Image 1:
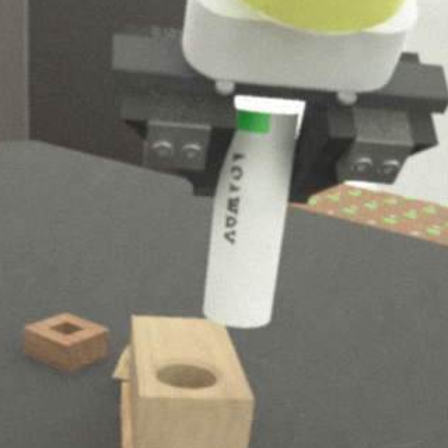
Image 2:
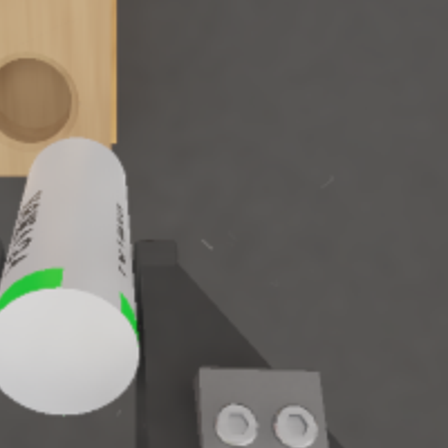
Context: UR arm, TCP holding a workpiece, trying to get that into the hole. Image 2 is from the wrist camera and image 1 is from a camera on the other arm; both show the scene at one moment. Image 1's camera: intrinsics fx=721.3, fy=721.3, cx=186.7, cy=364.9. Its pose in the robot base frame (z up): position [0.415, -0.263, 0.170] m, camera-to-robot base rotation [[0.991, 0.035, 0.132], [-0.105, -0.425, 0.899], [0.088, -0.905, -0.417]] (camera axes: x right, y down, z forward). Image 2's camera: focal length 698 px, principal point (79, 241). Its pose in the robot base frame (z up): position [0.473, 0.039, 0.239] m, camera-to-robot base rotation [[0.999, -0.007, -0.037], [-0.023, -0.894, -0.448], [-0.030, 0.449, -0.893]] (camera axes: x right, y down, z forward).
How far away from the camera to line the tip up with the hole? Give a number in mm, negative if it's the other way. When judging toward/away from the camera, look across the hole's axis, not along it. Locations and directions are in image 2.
-8.5

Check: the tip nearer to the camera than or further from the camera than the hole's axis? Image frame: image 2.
further

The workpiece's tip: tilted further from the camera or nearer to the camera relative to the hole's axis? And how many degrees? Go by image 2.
0 degrees

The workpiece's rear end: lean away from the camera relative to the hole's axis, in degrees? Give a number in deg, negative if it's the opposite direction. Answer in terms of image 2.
0
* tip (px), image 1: (236, 314)
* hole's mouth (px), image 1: (186, 372)
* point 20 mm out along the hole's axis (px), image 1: (191, 324)
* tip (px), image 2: (76, 184)
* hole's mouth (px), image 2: (28, 103)
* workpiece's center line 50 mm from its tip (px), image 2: (67, 288)
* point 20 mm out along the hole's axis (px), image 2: (20, 125)
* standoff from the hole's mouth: 29.4 mm
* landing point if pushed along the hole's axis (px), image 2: (80, 145)
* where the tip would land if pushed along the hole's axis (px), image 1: (227, 387)
